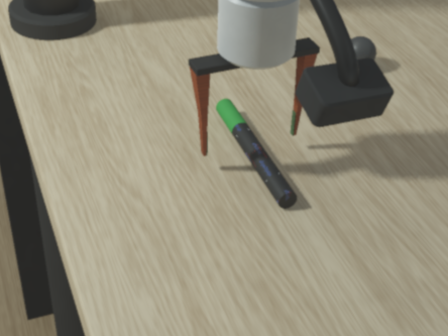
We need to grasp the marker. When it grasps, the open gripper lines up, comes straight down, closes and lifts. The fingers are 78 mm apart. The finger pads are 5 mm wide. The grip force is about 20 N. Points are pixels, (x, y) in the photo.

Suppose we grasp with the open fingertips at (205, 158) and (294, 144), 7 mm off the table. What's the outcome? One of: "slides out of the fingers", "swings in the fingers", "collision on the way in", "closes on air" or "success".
success
